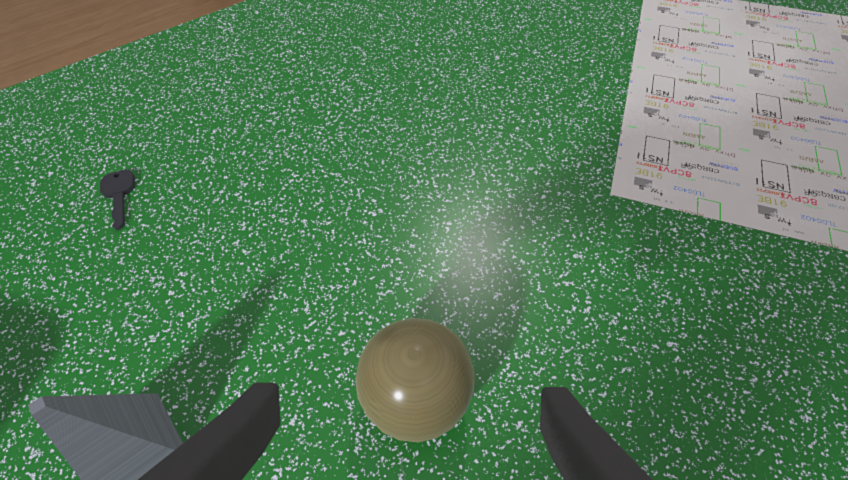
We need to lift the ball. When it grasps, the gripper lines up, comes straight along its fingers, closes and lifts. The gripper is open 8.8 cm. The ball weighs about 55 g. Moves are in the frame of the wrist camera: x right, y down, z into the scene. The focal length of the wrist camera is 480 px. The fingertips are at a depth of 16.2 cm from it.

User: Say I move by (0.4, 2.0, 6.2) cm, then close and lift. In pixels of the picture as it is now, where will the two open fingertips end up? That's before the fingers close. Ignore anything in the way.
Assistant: (328, 402) and (517, 405)

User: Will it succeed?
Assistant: Yes.
